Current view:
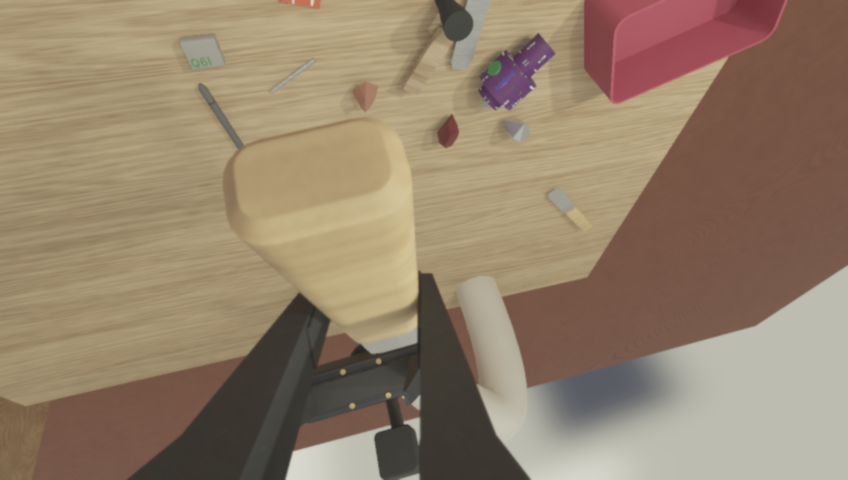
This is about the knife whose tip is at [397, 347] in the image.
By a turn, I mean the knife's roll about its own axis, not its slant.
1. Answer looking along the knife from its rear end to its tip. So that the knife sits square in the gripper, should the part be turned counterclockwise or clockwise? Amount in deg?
clockwise, 15.4 deg
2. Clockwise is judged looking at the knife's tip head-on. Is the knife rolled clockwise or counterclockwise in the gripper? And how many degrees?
clockwise, 15.4 deg
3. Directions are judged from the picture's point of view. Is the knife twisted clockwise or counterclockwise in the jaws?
counterclockwise
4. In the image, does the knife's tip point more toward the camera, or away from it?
away
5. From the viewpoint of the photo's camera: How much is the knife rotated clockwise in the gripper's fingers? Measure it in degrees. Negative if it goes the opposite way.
-15.4
